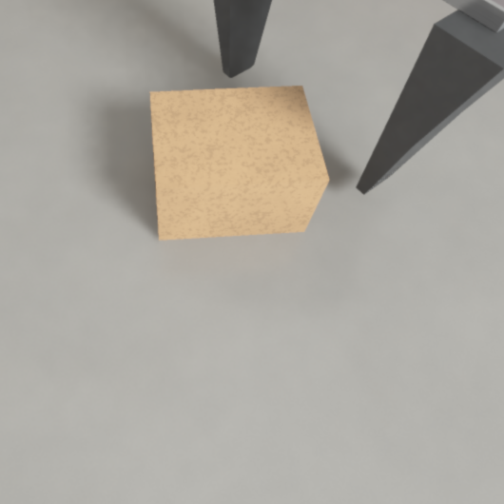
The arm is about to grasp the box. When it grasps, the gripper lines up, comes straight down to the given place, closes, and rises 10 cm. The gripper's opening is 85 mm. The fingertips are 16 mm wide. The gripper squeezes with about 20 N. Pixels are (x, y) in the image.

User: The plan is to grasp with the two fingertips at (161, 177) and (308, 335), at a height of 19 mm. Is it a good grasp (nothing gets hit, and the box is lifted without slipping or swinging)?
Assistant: No.
